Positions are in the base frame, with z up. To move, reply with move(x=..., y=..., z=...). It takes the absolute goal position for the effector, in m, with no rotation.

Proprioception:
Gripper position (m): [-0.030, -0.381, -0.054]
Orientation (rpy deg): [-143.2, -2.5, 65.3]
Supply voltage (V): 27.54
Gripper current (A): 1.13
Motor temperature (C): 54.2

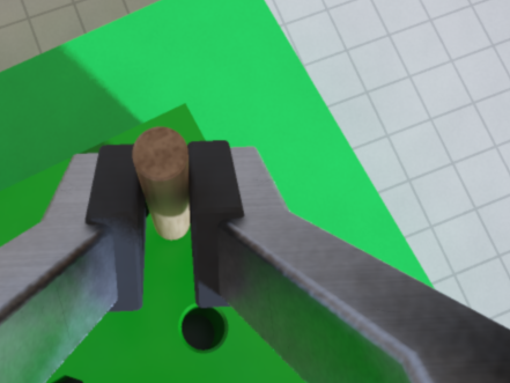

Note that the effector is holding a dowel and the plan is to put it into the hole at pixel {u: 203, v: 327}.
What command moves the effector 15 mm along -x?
move(x=-0.045, y=-0.381, z=-0.054)
